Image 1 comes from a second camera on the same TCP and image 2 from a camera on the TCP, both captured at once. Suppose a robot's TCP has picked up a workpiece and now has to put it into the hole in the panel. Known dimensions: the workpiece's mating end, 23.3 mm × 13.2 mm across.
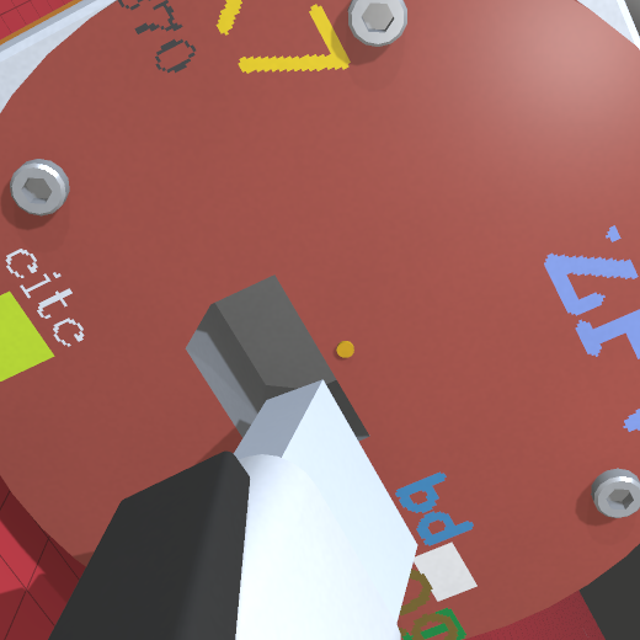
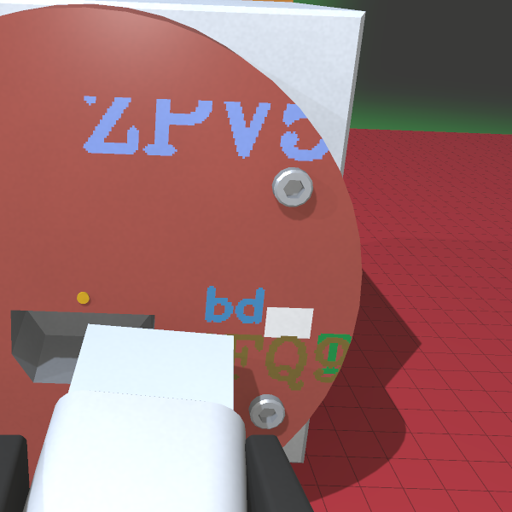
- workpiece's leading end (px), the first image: [323, 477]
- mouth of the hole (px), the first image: [271, 381]
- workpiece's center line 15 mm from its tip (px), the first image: [284, 566]
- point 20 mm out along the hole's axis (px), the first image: [255, 494]
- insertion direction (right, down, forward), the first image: [0.02, -0.33, 0.95]
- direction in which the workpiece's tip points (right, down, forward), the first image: [0.27, -0.30, 0.91]
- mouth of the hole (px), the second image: [82, 349]
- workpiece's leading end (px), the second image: [159, 359]
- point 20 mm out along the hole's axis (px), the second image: [70, 426]
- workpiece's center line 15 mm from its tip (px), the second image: [149, 434]
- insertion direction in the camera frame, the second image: [0.00, -0.29, 0.96]
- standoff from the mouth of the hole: 0.25 cm
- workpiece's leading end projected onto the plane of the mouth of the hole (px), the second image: [159, 350]
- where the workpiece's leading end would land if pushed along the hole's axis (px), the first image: [324, 463]

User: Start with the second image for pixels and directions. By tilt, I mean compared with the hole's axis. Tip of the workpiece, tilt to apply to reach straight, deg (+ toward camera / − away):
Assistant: -12.6°

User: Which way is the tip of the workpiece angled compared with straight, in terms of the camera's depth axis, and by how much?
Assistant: Toward the camera, 12.6°

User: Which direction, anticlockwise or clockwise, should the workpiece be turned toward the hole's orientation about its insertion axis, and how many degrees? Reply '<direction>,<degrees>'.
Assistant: clockwise,2.2

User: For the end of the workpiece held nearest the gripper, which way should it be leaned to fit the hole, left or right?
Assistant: right
